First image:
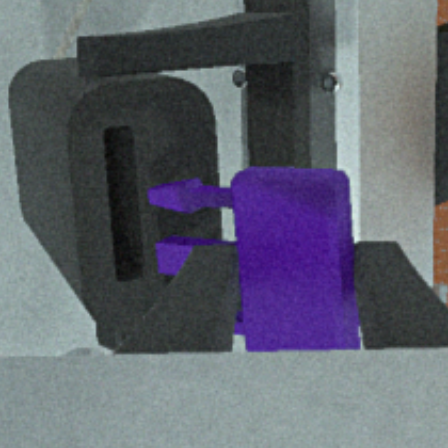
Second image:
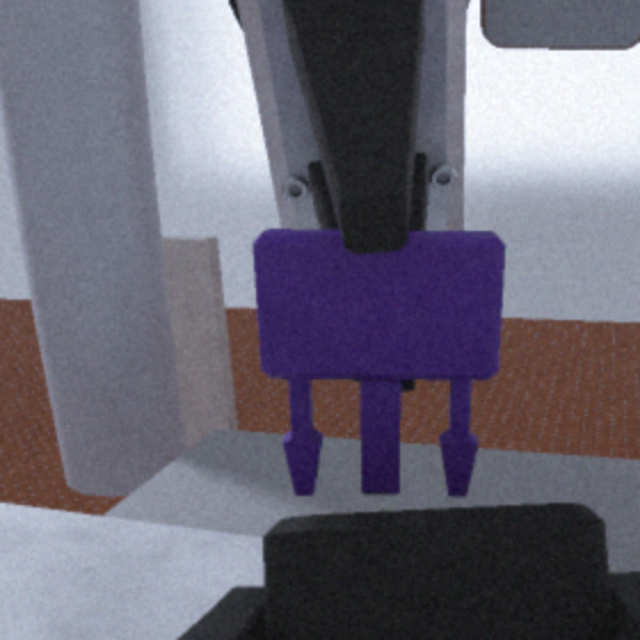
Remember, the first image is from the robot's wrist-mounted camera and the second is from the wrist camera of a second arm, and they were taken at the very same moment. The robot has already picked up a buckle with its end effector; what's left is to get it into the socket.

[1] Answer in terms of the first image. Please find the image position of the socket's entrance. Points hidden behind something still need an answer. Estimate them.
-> (124, 204)

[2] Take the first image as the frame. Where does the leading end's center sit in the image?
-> (163, 253)

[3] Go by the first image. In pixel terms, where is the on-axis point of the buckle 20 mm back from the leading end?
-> (265, 264)

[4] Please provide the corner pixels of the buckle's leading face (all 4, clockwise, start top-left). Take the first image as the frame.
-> (147, 189), (163, 183), (177, 315), (162, 324)

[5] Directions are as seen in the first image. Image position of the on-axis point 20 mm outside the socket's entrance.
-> (163, 236)

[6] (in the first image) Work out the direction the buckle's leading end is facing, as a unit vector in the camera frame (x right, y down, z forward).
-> [-0.87, -0.01, 0.49]

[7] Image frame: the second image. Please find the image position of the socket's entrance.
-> (442, 521)

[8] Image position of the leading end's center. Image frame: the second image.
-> (381, 489)

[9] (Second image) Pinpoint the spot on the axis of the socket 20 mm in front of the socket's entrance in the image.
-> (434, 384)

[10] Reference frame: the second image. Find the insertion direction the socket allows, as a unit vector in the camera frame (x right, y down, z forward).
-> [0.05, 0.99, -0.15]

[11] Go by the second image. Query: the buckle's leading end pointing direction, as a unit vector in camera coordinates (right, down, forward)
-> [-0.01, 0.91, 0.42]

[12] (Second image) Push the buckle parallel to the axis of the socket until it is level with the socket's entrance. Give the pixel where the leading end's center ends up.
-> (382, 520)

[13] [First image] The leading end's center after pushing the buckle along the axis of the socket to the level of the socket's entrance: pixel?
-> (155, 246)

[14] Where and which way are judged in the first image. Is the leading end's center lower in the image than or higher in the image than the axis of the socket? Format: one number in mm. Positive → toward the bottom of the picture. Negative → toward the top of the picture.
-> 8.1

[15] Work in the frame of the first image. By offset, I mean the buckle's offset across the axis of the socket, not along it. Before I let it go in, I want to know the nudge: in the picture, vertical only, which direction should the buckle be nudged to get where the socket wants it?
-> Up

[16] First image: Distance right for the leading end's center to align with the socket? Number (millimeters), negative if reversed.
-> -5.1

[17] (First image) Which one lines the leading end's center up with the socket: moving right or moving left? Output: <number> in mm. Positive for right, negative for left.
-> -5.1

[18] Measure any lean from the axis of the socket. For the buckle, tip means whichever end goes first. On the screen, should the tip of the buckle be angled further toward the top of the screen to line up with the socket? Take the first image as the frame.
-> Yes

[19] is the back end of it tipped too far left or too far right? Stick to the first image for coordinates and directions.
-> right

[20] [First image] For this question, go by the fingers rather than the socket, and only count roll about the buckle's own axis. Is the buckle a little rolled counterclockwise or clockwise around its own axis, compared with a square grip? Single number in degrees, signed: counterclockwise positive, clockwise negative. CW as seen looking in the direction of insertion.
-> 6
